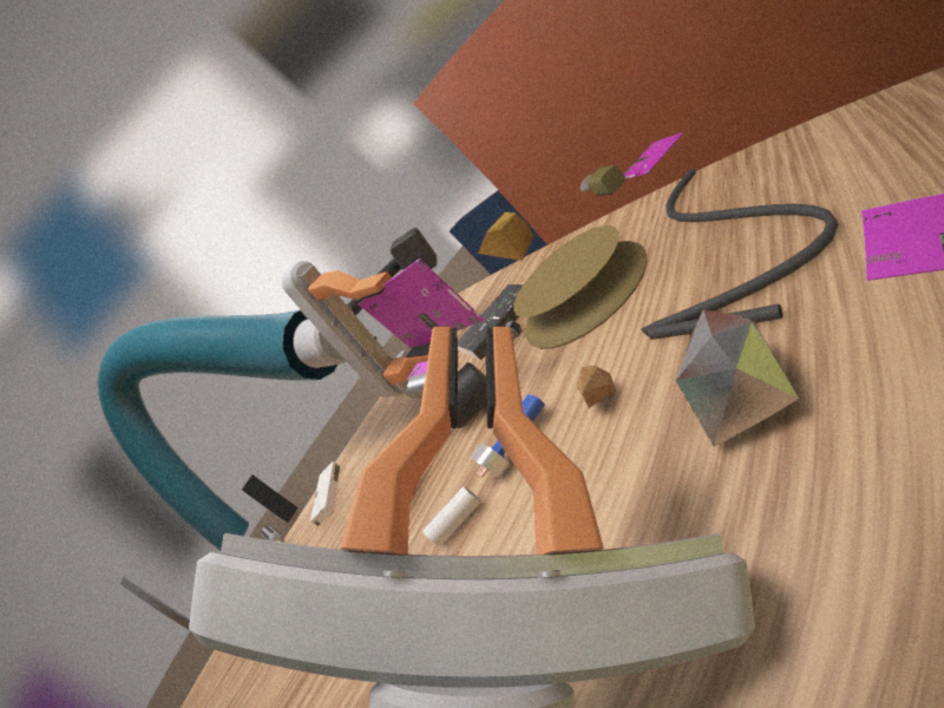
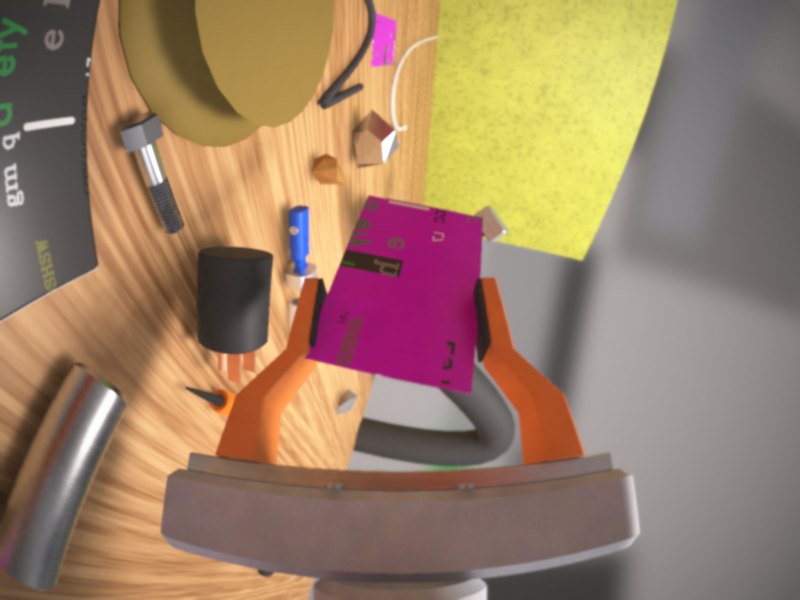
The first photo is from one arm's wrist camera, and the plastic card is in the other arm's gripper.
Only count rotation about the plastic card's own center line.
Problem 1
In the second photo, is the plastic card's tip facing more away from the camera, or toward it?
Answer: away
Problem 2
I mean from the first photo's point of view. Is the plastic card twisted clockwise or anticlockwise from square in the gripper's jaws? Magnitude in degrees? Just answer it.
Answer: anticlockwise, 5.2°
